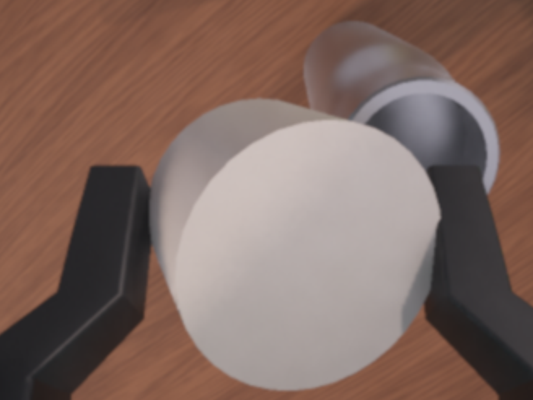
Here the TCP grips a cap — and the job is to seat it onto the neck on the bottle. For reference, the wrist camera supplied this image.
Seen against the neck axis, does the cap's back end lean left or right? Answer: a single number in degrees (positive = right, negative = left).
22
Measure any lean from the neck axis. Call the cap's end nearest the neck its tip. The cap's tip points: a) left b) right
a
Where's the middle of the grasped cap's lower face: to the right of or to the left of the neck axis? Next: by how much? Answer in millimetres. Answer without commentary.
34 mm left
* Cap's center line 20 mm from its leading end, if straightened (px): [250, 257]
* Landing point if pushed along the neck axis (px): [257, 193]
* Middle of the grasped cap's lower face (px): [256, 208]
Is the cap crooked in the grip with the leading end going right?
No
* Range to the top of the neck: 11.5 cm
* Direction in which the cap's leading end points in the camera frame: [-0.35, -0.22, 0.91]
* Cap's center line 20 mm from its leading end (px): [294, 242]
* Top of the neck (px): [421, 162]
